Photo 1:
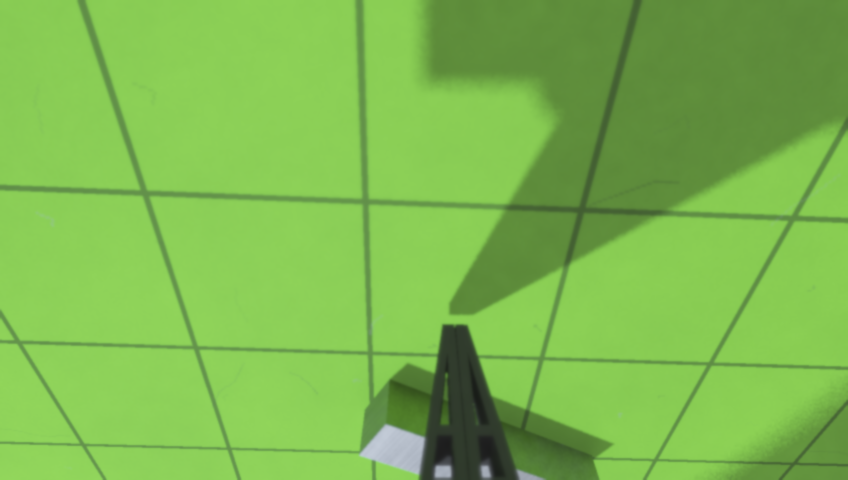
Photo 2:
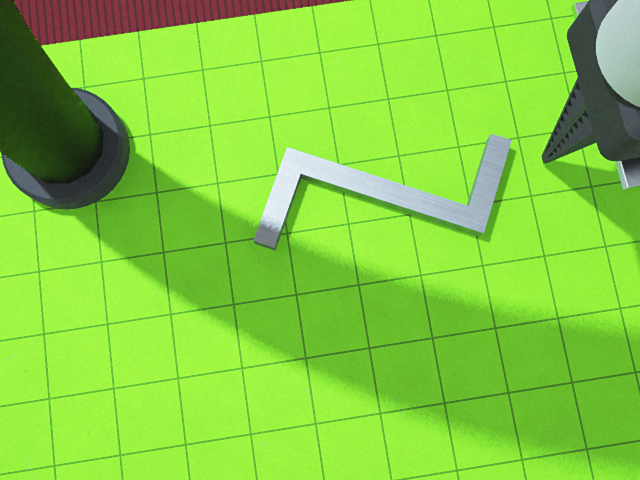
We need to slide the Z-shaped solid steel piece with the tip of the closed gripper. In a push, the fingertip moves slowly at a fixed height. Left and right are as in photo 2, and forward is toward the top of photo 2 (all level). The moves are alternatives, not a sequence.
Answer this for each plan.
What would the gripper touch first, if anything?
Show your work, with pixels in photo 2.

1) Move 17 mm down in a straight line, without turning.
Path of the gripper's tip: (544, 159) to (537, 165)
Height above the table: 5 mm to -11 mm
After 6 mm, a finger hits the table at (546, 163).
Answer: The table

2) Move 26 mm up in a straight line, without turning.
Path of the gripper's tip: (544, 159) to (556, 148)
Height above the table: 5 mm to 31 mm
Nothing is in the way.
Answer: Nothing

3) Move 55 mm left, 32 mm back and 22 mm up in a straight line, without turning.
Path of the gripper's tip: (544, 159) to (480, 193)
Height above the table: 5 mm to 27 mm
Nothing is in the way.
Answer: Nothing

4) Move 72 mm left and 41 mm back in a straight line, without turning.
Path of the gripper's tip: (544, 159) to (449, 213)
Height above the table: 5 mm to 5 mm
After 37 mm, a finger hits the Z-shaped solid steel piece at (501, 175).
Answer: The Z-shaped solid steel piece

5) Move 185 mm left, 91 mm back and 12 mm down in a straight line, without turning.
Path of the gripper's tip: (544, 159) to (297, 282)
Height above the table: 5 mm to -7 mm
After 34 mm, a finger hits the Z-shaped solid steel piece at (502, 170).
Answer: The Z-shaped solid steel piece
